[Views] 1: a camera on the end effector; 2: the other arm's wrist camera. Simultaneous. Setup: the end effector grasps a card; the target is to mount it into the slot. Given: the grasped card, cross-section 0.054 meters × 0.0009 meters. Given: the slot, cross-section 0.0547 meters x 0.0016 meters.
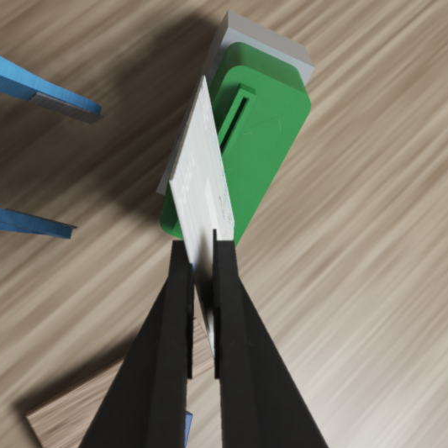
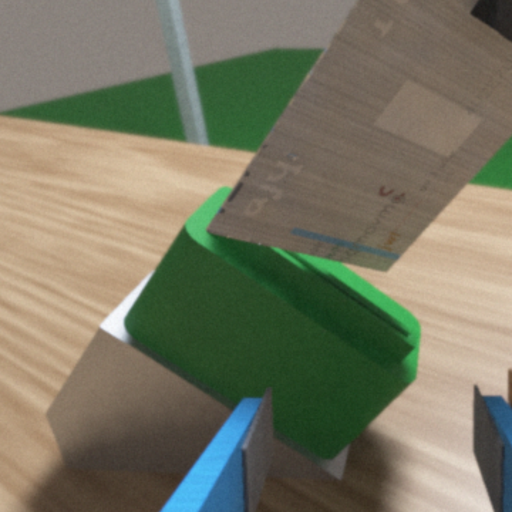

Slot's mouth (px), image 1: (211, 167)
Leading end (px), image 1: (219, 152)
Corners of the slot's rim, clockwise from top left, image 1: (242, 99), (246, 101), (185, 228), (181, 226)
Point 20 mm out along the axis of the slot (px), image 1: (210, 192)
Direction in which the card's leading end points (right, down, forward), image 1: [0.08, -0.50, 0.86]
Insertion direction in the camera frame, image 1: [0.03, -0.52, 0.85]
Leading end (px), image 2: (305, 254)
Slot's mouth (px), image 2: (323, 276)
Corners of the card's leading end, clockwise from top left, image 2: (210, 231), (380, 270), (382, 272), (211, 233)
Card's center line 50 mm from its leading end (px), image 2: (431, 96)
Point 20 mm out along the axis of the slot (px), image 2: (370, 220)
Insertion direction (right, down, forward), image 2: [-0.58, 0.70, 0.41]
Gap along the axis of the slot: 2.4 mm
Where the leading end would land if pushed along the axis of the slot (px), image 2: (300, 260)
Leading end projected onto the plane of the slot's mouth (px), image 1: (219, 150)

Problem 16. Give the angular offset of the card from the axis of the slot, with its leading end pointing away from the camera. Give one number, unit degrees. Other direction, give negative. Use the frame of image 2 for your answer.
3

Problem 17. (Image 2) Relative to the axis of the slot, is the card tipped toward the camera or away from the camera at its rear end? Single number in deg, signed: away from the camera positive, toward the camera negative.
-3

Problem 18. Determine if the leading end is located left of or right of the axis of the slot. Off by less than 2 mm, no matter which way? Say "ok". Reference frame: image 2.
Left

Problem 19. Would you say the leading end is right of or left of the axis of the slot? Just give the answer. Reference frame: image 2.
Left

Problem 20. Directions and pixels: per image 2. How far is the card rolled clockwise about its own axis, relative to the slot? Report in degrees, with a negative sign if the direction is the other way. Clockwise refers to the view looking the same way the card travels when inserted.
-35

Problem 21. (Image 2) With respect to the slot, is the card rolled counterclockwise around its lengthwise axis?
Yes

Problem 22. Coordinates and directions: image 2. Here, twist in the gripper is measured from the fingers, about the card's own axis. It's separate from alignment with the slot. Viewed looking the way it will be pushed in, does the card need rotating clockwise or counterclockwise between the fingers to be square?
clockwise

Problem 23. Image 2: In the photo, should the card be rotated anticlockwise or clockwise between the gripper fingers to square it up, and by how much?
It should be rotated 12° clockwise between the fingers.

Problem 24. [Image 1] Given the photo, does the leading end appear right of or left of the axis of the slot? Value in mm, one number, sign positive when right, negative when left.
2.3

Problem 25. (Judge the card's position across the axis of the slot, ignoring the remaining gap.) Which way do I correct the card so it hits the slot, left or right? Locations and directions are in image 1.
left
